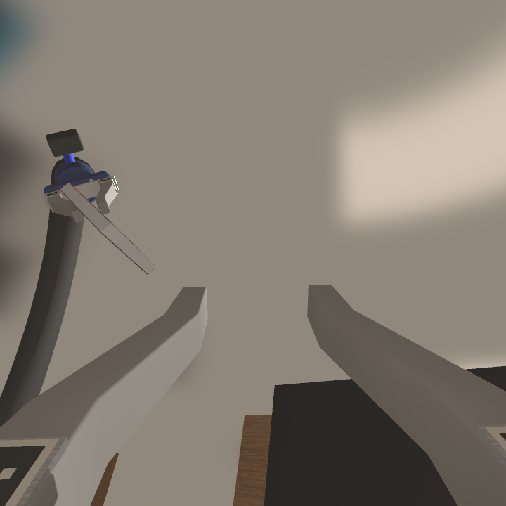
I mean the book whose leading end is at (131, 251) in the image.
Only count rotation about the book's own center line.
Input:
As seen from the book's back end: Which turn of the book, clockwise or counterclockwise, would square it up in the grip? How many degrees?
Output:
counterclockwise, 22 deg
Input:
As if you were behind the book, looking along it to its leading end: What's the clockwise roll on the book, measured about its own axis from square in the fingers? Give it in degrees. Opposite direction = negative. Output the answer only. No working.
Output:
22
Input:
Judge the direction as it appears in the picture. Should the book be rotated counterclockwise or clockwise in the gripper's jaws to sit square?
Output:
clockwise
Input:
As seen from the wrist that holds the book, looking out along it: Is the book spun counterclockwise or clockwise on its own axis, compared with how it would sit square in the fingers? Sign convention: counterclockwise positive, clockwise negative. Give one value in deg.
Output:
-22
